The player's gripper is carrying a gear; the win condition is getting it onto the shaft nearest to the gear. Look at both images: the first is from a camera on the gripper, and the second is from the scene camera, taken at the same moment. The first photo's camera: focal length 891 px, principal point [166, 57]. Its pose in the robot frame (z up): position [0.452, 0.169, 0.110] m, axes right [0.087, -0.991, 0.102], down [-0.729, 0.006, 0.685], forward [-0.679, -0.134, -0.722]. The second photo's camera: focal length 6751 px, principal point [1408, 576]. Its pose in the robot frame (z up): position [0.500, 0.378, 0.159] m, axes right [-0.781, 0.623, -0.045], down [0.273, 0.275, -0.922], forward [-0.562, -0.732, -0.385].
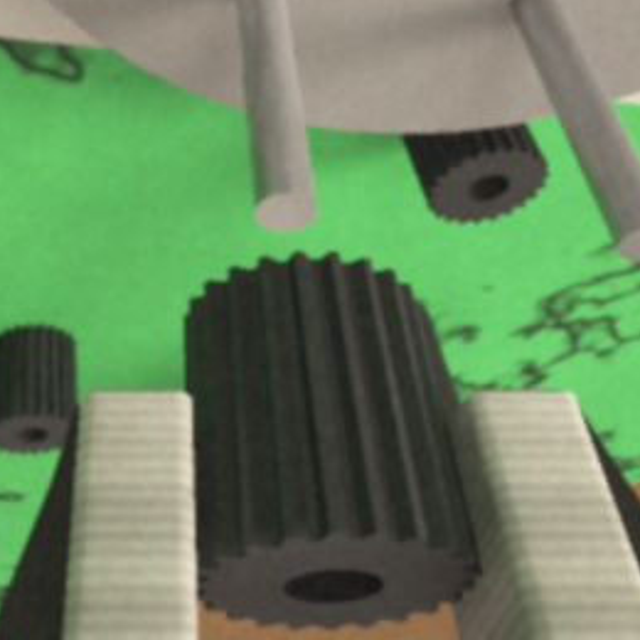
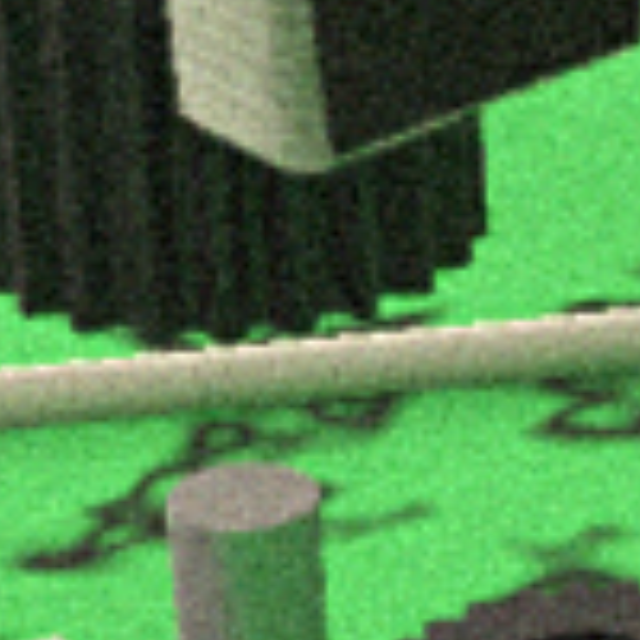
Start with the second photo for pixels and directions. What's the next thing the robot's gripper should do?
It's lined up and straight, so push it straight on.
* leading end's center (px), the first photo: [299, 318]
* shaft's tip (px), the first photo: [286, 212]
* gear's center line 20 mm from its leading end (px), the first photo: [330, 562]
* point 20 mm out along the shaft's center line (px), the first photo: [310, 407]
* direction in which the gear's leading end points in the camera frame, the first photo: [0.00, -0.68, 0.74]
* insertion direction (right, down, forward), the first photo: [0.00, -0.68, 0.74]
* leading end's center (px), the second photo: [226, 233]
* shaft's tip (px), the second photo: [242, 496]
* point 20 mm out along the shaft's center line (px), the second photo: [210, 43]
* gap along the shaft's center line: 11.7 mm
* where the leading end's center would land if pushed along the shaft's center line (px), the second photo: [245, 494]
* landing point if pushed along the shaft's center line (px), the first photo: [286, 213]
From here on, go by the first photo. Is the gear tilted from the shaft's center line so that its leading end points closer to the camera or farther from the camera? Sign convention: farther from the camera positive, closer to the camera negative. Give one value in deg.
0
